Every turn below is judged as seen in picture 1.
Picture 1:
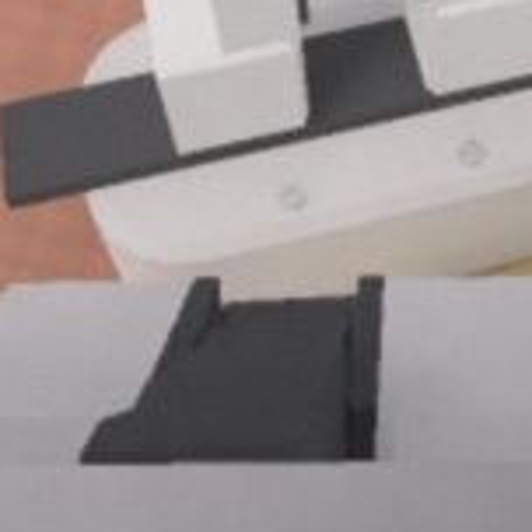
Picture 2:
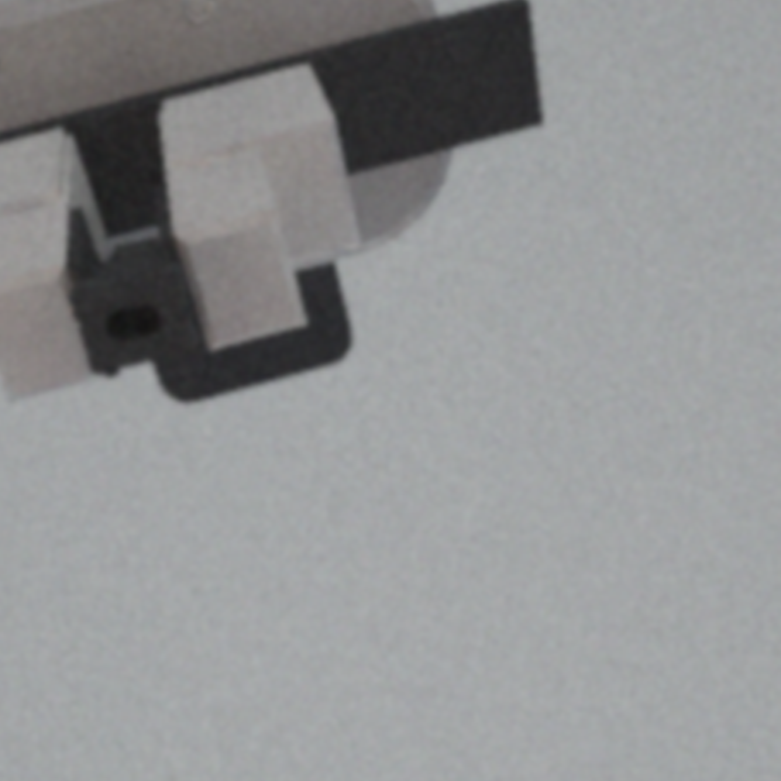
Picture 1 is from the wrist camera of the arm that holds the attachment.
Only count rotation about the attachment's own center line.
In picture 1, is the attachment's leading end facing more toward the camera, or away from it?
away
